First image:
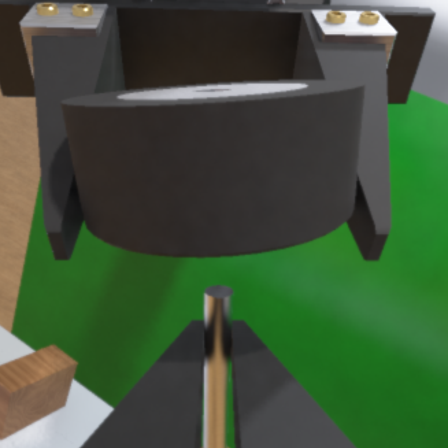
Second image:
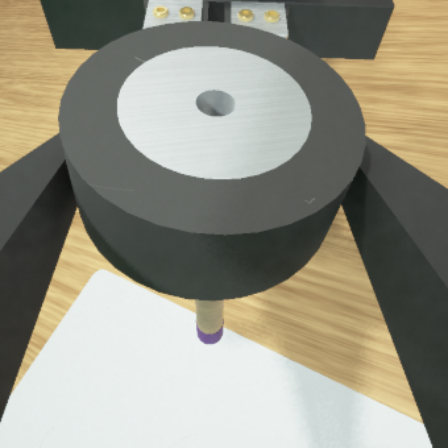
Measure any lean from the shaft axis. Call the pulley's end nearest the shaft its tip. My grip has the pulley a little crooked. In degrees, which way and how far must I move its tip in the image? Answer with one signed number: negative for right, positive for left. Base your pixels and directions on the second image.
-4°
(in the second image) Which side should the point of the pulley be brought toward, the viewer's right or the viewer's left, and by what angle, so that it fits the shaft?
The viewer's right, 4°
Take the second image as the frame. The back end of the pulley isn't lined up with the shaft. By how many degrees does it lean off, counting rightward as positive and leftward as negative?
+4°
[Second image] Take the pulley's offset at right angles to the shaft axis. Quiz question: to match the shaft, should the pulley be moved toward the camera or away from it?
Away from it
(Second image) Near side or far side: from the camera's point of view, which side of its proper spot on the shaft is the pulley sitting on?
Near side
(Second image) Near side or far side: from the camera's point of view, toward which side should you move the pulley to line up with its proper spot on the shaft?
Far side
